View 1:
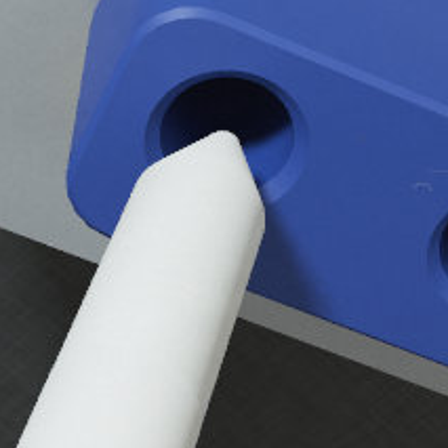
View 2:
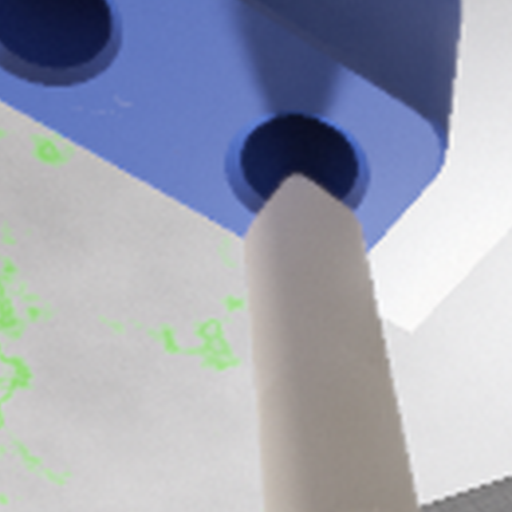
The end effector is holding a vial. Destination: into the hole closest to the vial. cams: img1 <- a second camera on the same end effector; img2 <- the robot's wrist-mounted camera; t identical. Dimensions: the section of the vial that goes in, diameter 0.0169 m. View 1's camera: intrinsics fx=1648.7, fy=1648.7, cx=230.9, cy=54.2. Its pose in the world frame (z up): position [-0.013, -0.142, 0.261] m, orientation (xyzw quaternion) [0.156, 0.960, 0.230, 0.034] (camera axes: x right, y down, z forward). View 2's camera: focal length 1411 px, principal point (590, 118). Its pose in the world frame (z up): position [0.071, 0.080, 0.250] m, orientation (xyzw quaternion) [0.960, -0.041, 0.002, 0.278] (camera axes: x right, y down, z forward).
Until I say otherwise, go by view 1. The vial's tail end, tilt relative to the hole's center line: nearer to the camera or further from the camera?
further

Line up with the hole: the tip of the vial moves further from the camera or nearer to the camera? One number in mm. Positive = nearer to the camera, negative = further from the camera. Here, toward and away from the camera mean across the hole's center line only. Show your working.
View 1: tip at (224, 144), hole at (226, 143)
View 2: tip at (296, 186), hole at (297, 171)
Let g be the gap along the axis, d the offset away from view 1's camera, and s the offset to the right in view 1
s ≈ -0.4 mm
In view 1 it looks 0.1 mm out along the axis: 0.5 g + 0.87 d = 0.1
In view 2 it looks 2.2 mm out along the axis: 0.58 g - 0.81 d + 0.06 s = 2.2
Solving: g = 2.2 mm, d = -1.2 mm
=> -1.2

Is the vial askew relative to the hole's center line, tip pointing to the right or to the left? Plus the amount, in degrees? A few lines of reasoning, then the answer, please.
Tip at (224, 144)
50 mm back along its center line: (123, 404)
If it were straight, that would be at (225, 386)
The difference has a component of 102.3 px to the left
At about 9.57 px/mm, that's 102.3 / 9.57 = 10.7 mm
Its tail end leans asin(10.7 / 50) = 12° that way, so its tip points to the right
=> right, 12°
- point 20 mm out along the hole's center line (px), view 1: (227, 226)
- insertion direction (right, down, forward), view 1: [-0.01, -0.45, 0.89]
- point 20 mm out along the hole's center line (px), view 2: (276, 252)
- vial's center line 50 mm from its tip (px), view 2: (327, 409)
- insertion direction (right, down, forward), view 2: [-0.03, -0.53, 0.85]
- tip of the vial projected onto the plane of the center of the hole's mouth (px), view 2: (298, 178)
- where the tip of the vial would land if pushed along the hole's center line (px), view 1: (224, 136)

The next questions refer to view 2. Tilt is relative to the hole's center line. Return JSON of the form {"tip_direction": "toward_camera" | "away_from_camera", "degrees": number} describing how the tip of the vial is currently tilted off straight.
{"tip_direction": "away_from_camera", "degrees": 5}

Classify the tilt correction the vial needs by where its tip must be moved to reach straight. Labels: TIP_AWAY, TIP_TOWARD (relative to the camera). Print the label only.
TIP_TOWARD
